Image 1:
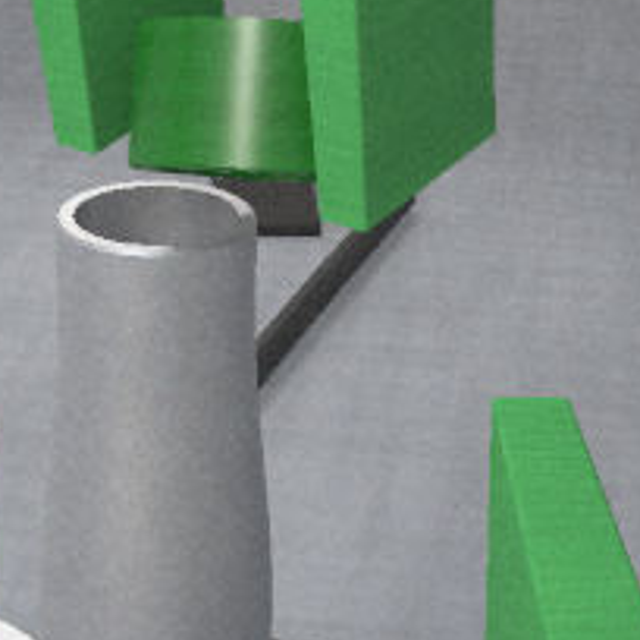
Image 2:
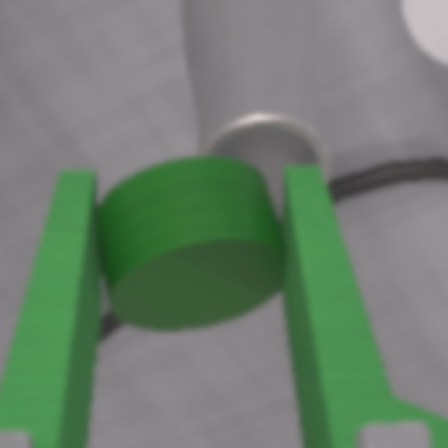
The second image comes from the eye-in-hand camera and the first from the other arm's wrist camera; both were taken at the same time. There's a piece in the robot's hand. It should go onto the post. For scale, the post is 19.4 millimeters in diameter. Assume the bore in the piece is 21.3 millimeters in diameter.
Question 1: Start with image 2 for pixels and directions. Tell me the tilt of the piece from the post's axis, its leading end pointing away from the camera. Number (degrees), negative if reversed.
-20
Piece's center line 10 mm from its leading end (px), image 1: (272, 68)
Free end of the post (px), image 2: (265, 171)
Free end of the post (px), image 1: (155, 214)
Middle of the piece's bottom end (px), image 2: (181, 206)
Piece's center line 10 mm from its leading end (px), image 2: (196, 267)
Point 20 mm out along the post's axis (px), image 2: (275, 263)
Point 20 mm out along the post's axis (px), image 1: (156, 11)
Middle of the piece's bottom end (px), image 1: (265, 177)
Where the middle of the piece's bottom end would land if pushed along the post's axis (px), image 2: (181, 179)
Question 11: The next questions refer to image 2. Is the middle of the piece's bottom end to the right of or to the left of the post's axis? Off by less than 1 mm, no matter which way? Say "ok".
Left
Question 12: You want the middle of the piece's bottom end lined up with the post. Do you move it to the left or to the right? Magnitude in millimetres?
Right, 12.3 mm
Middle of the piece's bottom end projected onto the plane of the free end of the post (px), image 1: (264, 241)
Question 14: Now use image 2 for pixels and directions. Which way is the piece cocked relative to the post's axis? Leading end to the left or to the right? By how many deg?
Left, 10°
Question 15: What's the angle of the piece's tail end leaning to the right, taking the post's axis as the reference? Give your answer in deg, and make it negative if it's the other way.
+10
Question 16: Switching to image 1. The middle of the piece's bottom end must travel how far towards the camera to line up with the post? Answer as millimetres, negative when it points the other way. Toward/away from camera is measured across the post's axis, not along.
-6.8
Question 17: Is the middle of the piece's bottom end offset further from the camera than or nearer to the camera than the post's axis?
Nearer
